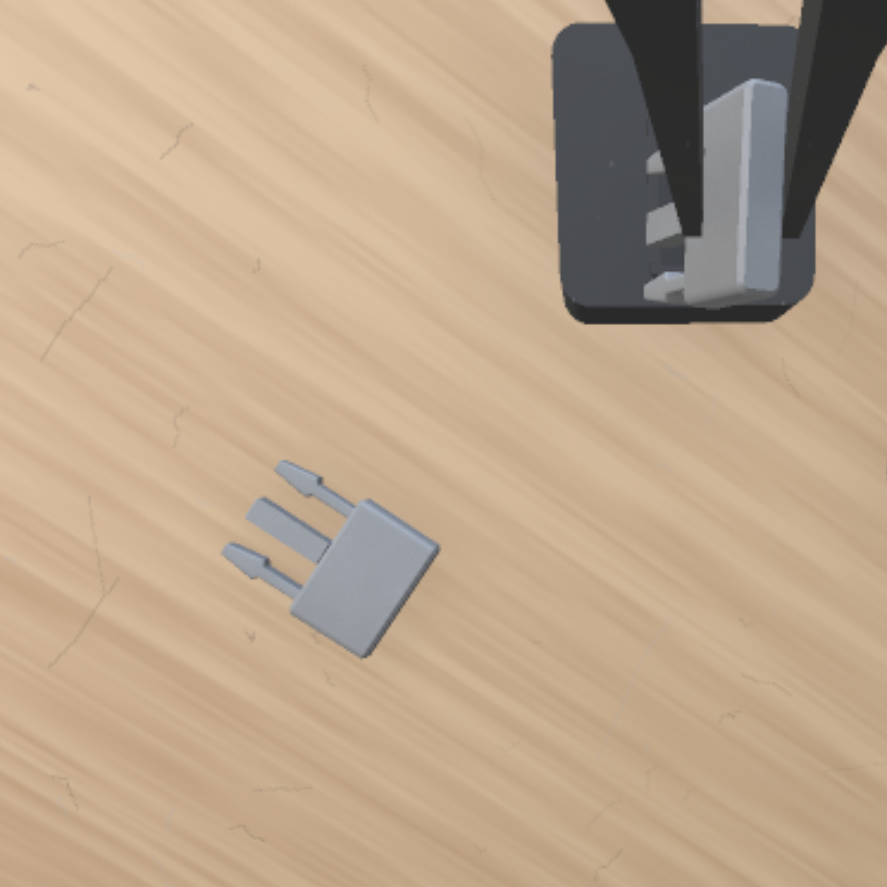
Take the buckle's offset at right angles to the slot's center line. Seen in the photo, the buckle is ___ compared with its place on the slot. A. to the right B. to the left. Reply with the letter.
B
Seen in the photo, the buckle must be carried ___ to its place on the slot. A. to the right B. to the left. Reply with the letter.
A
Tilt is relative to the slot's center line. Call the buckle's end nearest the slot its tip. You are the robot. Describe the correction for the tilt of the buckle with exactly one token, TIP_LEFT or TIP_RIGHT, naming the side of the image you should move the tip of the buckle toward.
TIP_RIGHT
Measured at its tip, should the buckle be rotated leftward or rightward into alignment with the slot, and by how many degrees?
Rightward, 21°
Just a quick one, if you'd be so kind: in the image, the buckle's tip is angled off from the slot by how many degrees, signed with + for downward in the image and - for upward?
-2°
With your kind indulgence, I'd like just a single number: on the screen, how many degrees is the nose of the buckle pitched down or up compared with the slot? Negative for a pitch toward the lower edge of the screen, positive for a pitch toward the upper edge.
+2°
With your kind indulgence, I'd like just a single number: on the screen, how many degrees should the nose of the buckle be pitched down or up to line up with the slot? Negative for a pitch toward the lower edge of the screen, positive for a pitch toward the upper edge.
-2°
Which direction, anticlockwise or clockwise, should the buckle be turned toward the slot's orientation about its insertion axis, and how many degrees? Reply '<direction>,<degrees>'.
anticlockwise,3
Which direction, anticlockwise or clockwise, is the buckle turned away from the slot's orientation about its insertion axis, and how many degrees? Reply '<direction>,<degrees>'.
clockwise,3
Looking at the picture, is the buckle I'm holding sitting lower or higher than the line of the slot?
lower
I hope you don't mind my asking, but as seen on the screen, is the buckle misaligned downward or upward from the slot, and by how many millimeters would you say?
Downward, 12.0 mm
